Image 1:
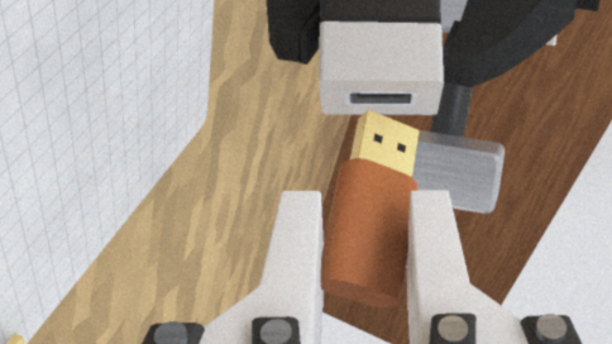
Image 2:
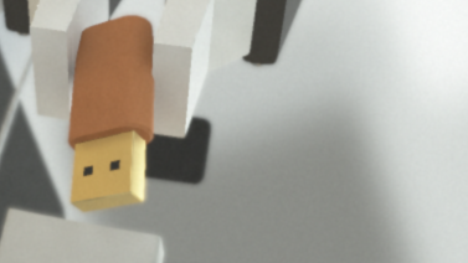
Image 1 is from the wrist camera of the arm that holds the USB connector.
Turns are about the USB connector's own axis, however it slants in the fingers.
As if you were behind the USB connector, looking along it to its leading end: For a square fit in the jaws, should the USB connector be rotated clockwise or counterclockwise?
counterclockwise
